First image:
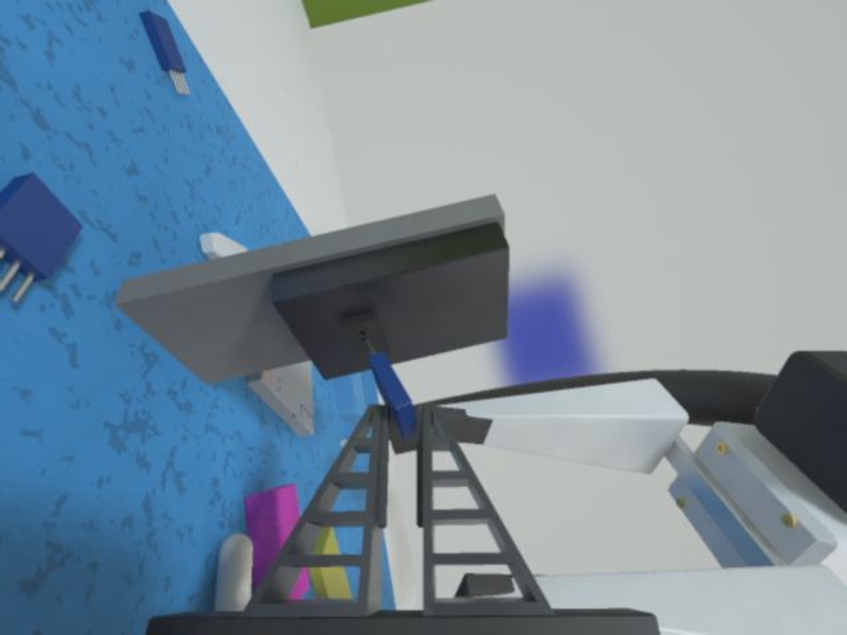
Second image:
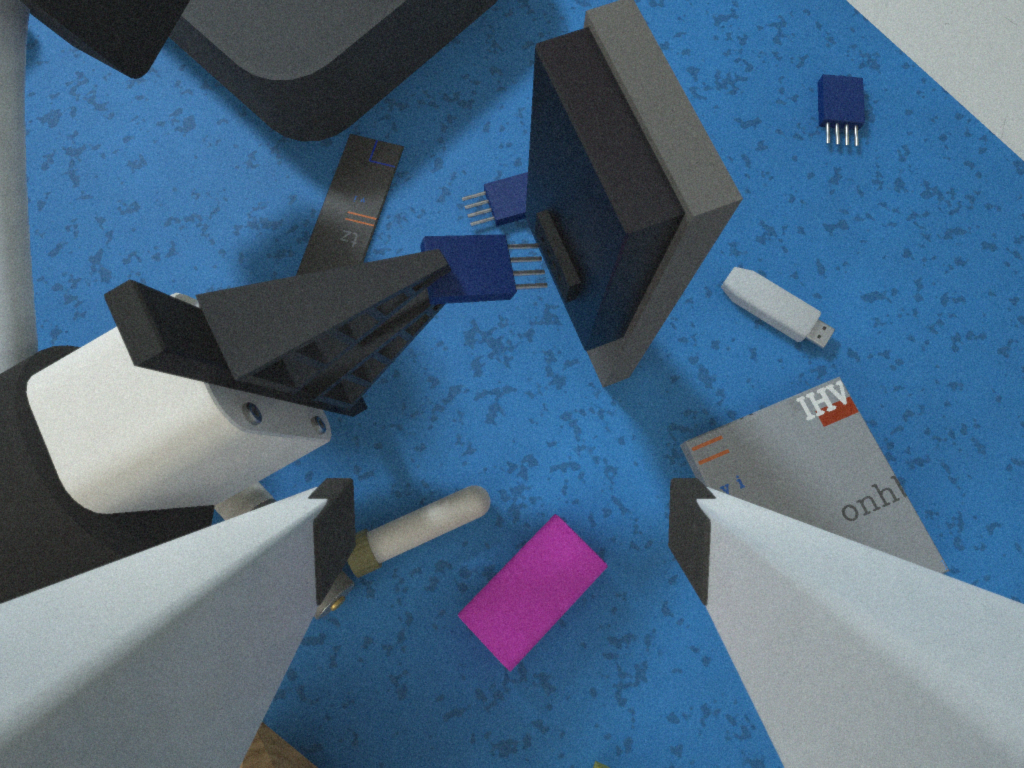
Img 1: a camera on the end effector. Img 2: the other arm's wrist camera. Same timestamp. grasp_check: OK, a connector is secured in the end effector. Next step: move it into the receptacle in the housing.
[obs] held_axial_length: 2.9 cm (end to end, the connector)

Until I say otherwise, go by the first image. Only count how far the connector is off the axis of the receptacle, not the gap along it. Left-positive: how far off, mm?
-1 mm

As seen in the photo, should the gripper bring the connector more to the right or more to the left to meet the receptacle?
It should bring it more to the left.

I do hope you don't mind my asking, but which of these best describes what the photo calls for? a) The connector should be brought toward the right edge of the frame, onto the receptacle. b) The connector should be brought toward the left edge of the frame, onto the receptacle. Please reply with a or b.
b

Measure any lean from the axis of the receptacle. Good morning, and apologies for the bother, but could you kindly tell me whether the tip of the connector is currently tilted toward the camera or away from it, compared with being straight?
Away

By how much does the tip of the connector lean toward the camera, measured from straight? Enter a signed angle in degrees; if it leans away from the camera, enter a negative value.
-13°

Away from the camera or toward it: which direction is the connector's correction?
Toward the camera.

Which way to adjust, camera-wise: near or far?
Near.

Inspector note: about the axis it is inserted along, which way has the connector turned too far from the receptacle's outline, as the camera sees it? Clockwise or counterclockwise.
clockwise

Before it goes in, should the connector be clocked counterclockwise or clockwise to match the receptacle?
counterclockwise

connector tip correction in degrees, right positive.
15

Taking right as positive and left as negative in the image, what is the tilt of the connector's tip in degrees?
-15°

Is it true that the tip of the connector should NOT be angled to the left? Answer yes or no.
yes
